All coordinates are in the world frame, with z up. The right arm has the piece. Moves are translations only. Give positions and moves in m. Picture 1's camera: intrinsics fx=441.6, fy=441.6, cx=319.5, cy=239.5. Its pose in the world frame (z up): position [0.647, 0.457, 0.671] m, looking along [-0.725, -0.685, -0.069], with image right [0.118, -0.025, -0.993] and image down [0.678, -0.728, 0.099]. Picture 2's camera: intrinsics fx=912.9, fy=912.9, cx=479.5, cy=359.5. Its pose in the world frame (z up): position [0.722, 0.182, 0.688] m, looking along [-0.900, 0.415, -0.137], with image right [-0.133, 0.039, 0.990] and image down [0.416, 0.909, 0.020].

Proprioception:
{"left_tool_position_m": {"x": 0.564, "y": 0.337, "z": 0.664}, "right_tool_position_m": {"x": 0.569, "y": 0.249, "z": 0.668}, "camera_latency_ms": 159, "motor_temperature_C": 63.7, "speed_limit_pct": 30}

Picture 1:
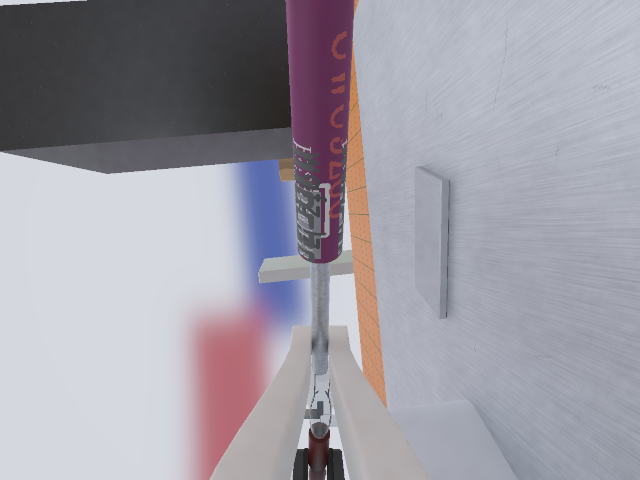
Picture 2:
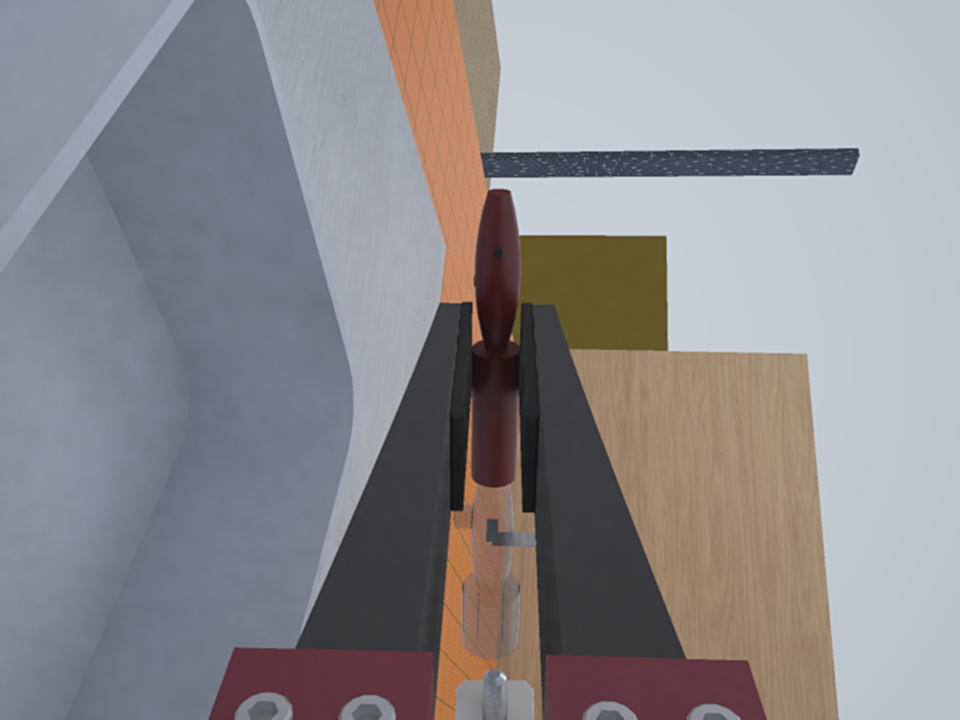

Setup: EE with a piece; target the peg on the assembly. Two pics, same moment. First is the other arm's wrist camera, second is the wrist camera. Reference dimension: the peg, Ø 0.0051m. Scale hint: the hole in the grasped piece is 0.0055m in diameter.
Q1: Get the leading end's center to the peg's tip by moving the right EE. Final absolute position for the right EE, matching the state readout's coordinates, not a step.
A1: {"x": 0.571, "y": 0.256, "z": 0.669}
